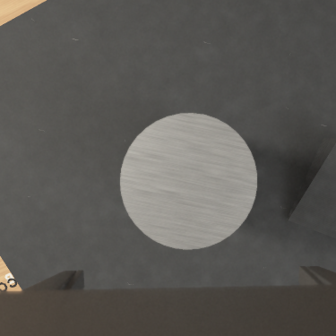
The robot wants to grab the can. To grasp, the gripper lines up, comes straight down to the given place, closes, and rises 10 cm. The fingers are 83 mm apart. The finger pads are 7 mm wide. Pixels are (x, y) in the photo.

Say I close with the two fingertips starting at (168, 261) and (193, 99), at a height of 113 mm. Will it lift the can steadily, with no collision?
Yes
